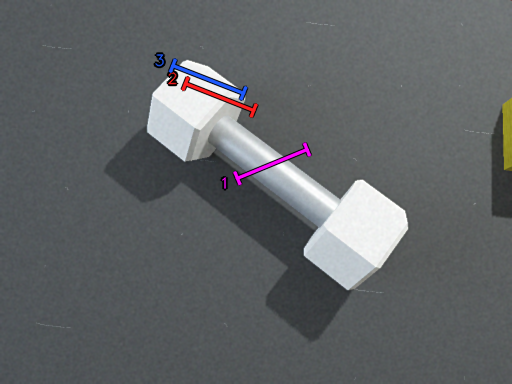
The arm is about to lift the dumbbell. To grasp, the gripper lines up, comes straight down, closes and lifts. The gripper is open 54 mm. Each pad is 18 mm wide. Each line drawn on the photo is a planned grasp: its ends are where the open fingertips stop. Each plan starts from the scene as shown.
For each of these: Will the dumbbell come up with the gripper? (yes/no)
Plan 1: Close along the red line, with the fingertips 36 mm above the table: no
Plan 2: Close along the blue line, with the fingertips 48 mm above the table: no
